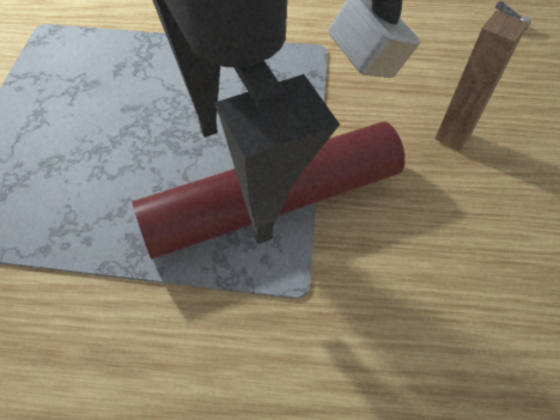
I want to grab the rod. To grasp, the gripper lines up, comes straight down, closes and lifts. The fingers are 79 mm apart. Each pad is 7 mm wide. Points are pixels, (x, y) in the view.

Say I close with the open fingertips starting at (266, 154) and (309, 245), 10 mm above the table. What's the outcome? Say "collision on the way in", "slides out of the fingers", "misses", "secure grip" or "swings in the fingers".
secure grip
